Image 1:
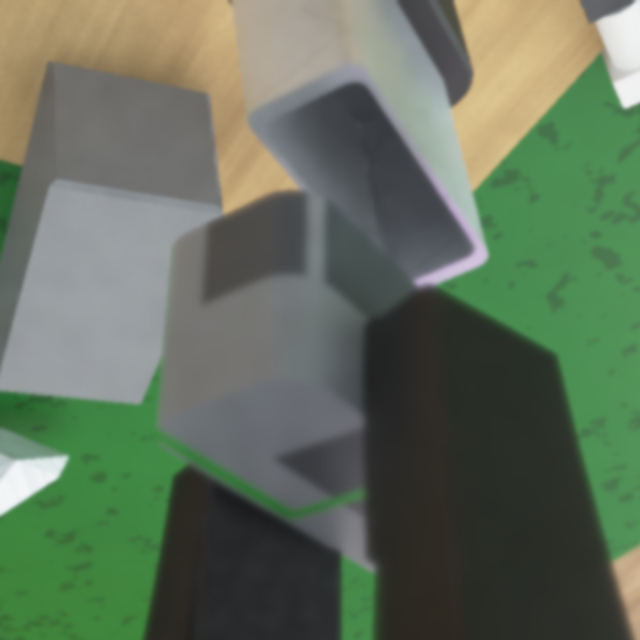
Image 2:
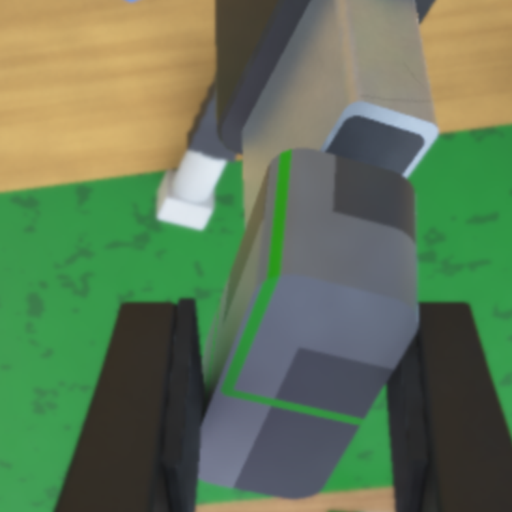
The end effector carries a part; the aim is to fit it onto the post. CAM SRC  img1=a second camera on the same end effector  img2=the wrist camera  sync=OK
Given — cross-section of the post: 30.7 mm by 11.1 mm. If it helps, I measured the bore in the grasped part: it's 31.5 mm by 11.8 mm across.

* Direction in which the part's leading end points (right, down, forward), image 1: [0.00, -0.87, 0.49]
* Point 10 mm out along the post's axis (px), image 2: [341, 273]
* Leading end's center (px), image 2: [301, 277]
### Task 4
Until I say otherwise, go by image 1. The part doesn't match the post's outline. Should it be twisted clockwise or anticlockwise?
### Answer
clockwise
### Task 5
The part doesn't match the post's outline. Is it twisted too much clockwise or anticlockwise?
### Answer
anticlockwise
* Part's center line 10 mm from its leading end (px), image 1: [351, 416]
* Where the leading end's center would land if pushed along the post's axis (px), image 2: [296, 198]
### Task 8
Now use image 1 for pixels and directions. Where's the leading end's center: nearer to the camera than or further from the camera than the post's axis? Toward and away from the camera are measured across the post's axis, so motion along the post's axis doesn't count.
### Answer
Further
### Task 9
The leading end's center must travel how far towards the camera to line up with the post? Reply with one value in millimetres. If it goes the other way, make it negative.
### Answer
1.9
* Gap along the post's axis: 11.7 mm
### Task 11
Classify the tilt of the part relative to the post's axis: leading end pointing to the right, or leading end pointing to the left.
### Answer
Right
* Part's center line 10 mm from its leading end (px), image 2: [296, 346]
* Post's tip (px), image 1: [378, 195]
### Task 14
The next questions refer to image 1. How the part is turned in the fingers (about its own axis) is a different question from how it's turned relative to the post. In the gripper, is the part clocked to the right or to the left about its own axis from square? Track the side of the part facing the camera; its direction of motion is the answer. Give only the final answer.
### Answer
Right
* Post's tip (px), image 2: [335, 206]
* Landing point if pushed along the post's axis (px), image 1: [333, 218]
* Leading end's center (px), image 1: [350, 318]
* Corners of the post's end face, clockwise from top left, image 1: [239, 116], [358, 57], [492, 260], [393, 301]
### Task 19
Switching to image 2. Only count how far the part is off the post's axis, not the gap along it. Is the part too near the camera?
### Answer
Yes
